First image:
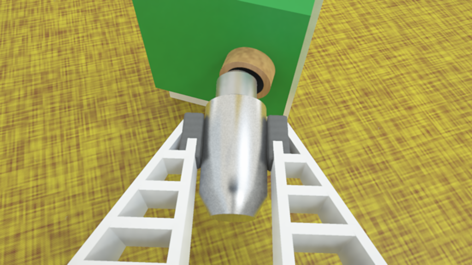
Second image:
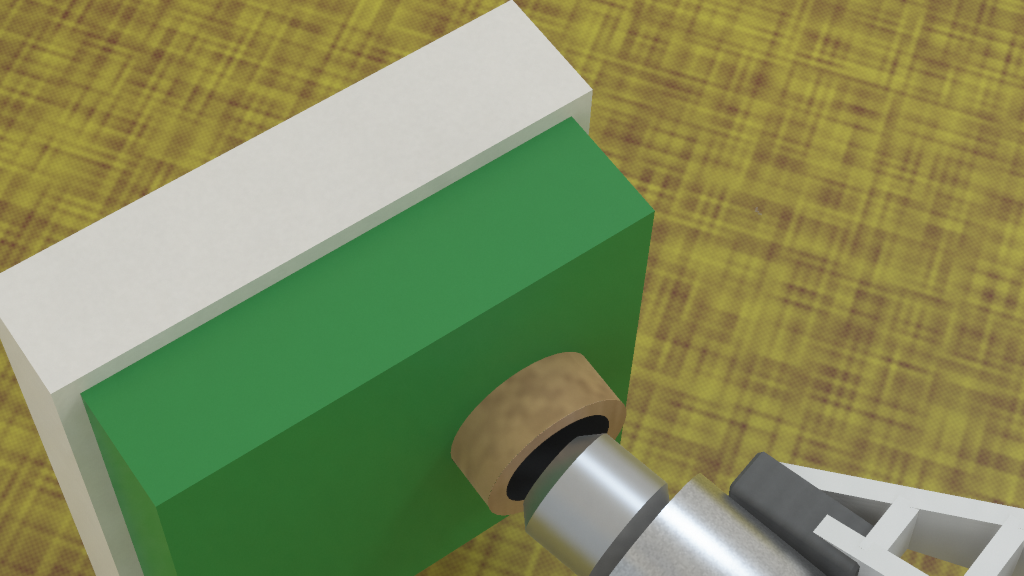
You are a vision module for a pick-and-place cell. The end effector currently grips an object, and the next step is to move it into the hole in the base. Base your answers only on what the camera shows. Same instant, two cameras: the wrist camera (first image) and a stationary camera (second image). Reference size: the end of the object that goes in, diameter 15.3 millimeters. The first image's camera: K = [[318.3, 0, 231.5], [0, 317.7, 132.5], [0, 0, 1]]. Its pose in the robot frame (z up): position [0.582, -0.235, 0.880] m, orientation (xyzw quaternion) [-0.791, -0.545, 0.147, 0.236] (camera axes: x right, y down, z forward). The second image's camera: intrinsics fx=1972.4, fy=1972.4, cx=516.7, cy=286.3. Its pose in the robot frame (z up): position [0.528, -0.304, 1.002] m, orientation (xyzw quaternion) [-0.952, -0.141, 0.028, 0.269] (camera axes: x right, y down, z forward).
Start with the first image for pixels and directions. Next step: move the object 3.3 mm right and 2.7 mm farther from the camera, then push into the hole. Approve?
Not yet. Tilt the object's tail end 16.3 degrees left and 4.5 degrees closer to the camera, pivoting on its tip. Then make that move, and guide it straight in.
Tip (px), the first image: (236, 78)
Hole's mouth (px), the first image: (244, 81)
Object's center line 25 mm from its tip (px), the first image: (234, 137)
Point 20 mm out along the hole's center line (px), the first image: (229, 121)
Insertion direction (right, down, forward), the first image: [0.29, -0.80, 0.52]
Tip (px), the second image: (551, 470)
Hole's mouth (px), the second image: (557, 458)
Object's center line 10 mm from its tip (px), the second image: (615, 523)
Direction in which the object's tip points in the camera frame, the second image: [-0.76, -0.62, 0.20]
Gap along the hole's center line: 2.2 mm
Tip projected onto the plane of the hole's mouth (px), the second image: (541, 457)
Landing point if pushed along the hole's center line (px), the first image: (238, 74)
